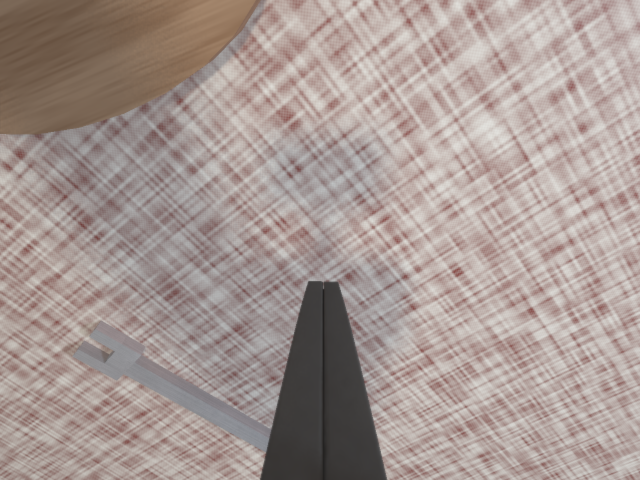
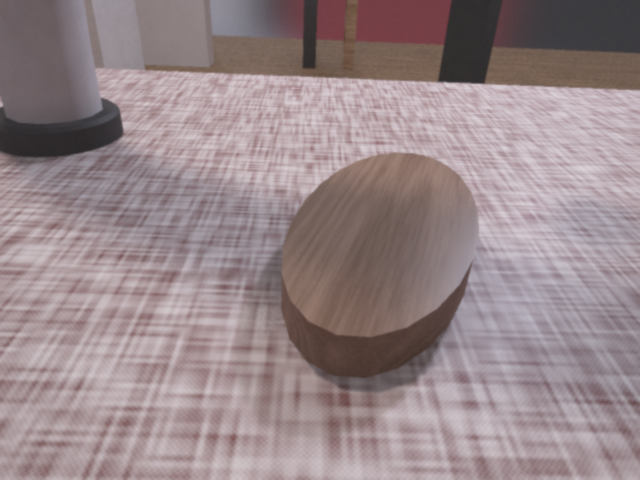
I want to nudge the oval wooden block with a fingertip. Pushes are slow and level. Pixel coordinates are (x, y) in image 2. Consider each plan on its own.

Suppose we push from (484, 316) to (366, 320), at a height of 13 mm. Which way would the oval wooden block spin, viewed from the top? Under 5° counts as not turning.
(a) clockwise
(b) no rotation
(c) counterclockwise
a

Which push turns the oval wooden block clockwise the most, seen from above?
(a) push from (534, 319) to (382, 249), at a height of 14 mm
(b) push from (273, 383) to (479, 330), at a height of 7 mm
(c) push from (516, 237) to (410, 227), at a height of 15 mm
(a)

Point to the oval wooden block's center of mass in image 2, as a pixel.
(385, 233)

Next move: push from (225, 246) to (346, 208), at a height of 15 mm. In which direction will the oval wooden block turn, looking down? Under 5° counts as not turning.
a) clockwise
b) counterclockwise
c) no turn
a

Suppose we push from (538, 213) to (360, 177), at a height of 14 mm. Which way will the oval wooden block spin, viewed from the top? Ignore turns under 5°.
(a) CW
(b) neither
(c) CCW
c

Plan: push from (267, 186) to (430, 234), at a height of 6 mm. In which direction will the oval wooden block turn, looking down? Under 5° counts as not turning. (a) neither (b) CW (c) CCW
b

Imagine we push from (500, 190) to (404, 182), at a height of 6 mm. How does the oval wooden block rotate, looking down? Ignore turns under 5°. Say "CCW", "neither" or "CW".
CCW

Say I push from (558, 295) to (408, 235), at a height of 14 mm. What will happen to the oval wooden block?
It slides along with almost no turn.

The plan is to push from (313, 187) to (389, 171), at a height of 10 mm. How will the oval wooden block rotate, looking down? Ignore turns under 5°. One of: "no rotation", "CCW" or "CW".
CW

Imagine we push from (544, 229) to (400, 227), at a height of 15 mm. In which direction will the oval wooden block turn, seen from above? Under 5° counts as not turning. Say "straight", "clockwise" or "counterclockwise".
straight

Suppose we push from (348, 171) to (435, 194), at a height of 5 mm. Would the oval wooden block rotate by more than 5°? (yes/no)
yes
